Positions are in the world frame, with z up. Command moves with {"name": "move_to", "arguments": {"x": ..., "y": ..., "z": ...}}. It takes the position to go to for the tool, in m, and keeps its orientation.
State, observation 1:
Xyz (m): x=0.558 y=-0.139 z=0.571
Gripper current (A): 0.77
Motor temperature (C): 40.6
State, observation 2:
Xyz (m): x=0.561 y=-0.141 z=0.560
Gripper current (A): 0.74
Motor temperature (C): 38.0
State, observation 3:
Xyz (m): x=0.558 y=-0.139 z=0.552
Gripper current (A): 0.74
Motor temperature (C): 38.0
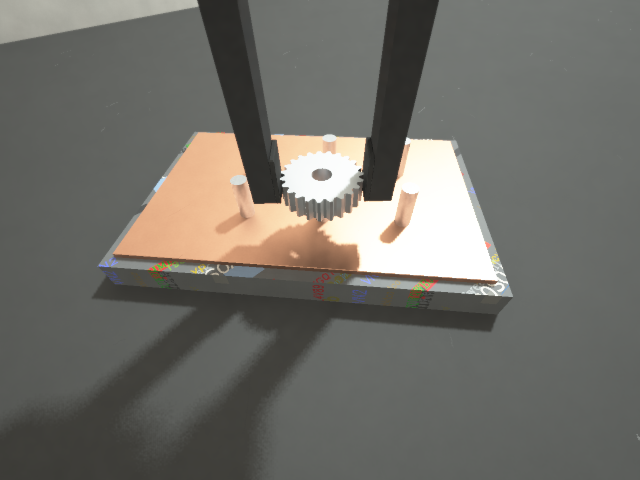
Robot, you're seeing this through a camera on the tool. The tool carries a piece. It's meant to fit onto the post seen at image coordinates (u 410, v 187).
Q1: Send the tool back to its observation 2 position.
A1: {"name": "move_to", "arguments": {"x": 0.561, "y": -0.141, "z": 0.560}}
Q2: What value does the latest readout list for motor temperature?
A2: 38.0 C
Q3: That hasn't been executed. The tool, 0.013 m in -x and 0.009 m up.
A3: {"name": "move_to", "arguments": {"x": 0.545, "y": -0.139, "z": 0.561}}
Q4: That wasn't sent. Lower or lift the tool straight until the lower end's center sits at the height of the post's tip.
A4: {"name": "move_to", "arguments": {"x": 0.558, "y": -0.139, "z": 0.550}}
